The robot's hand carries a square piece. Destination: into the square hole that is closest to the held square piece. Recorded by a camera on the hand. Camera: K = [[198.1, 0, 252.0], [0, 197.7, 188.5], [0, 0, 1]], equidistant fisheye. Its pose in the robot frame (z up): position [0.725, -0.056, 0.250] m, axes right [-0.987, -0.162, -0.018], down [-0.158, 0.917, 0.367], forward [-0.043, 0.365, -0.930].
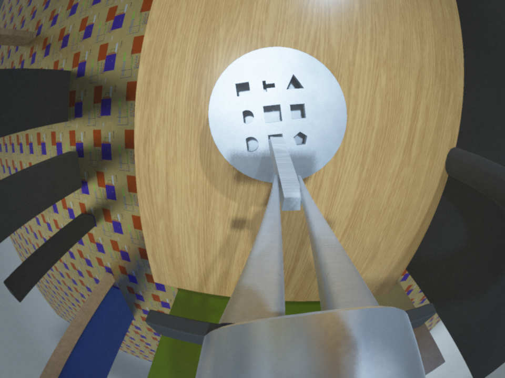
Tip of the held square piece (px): (276, 142)
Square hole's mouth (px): (275, 141)
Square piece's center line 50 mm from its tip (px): (284, 172)
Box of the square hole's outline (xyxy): [268, 134, 283, 148]
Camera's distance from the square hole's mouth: 21.0 cm
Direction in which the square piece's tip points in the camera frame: [-0.04, -0.68, 0.73]

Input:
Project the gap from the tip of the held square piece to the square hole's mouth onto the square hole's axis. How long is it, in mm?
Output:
Hard to tell from nearly end-on: probably 0 to 16 mm. A side view would settle it.
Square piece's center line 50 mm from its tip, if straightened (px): (282, 151)
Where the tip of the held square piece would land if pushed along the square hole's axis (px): (275, 142)
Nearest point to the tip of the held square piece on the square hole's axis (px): (276, 141)

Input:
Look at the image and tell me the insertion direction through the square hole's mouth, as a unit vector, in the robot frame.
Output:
[0.00, 0.00, -1.00]

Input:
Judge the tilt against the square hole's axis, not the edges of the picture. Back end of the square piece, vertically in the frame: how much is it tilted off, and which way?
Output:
22°, down

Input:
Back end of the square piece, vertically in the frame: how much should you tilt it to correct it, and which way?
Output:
22°, up

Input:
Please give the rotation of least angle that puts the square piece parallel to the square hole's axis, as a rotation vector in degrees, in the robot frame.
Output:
[21, 7, 0]

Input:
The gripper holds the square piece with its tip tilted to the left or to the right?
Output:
The tip is tilted to the left.

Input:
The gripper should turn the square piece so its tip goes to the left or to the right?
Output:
So the tip goes to the right.

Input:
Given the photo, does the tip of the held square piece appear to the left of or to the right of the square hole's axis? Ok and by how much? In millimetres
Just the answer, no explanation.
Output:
Left, 0.2 mm
